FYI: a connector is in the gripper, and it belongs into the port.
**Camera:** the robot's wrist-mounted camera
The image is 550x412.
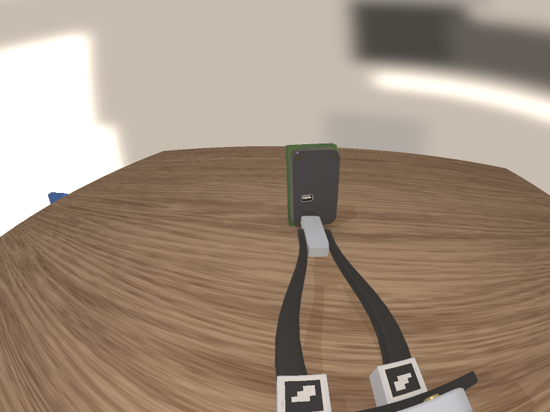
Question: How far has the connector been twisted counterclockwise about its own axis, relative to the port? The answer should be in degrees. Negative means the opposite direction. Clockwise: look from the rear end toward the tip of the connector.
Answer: -4

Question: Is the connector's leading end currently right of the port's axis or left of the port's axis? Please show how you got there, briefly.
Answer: Tip at (308, 213), port at (307, 198)
Gap along the axis ≈ 30.4 mm
Pushed straight in, it lands at (299, 199)
Its miss has a component of 7.3 px left
Scale that way ≈ 1.02 px/mm
Offset = 7.3 / 1.02 = 7.2 mm
So: left

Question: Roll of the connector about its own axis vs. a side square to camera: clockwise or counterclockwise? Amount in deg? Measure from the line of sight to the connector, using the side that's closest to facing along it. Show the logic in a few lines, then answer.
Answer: Across its tip, its midline runs from (302, 213) to (314, 213)
Square to the camera, that would run from (302, 215) to (314, 211)
So it's rolled about 19° clockwise
So: 19° clockwise
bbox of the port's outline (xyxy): [301, 194, 312, 201]
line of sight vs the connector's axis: 28°
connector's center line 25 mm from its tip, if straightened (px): (316, 228)
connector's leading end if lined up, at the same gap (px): (316, 212)
